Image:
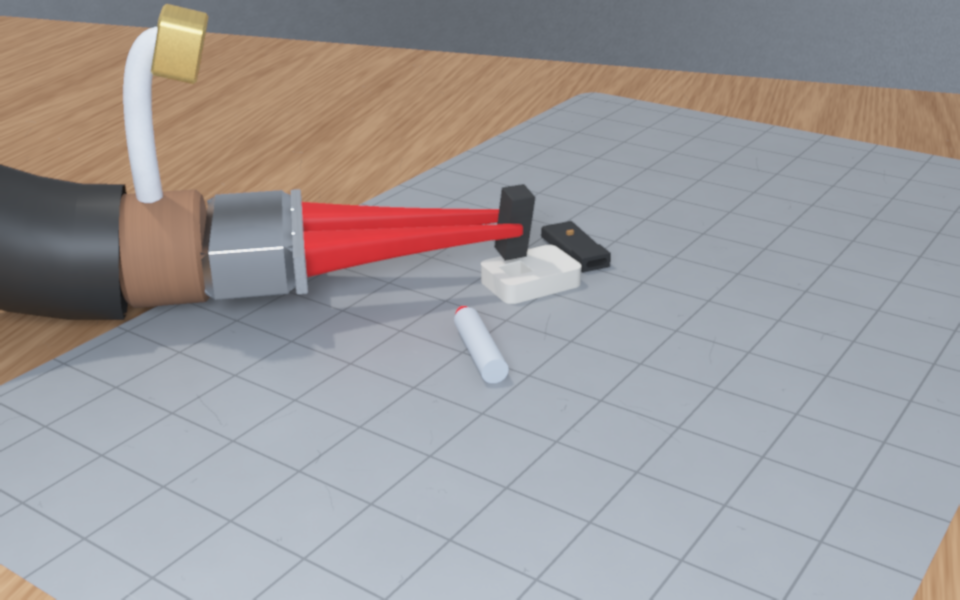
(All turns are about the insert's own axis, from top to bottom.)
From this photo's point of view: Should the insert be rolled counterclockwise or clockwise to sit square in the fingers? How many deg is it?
clockwise, 16°
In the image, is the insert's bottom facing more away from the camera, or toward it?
away
